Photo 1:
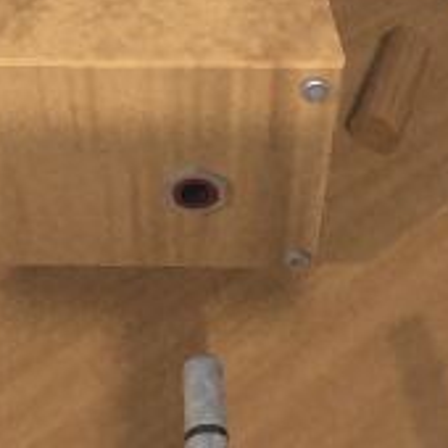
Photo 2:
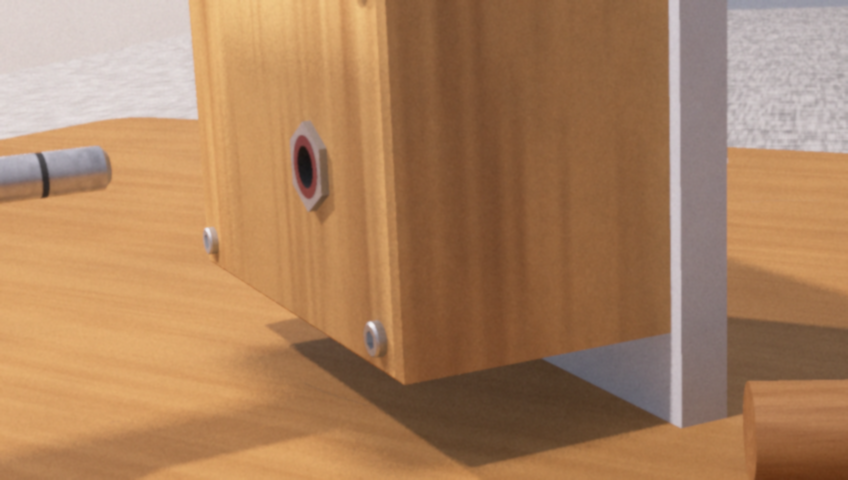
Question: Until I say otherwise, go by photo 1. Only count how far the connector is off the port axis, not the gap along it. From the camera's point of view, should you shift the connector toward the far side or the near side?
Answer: The far side
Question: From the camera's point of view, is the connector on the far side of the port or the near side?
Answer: The near side
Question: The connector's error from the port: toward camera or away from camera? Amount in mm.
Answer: Toward camera, 4 mm.
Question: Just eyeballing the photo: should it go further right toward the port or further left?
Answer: It should go further left.
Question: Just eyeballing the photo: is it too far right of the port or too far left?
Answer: It's too far right.
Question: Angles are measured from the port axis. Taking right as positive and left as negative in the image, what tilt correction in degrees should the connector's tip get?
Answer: 3°
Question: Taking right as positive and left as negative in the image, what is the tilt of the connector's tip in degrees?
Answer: -3°
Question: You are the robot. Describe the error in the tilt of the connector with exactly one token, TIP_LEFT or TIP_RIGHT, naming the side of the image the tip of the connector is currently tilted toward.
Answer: TIP_LEFT
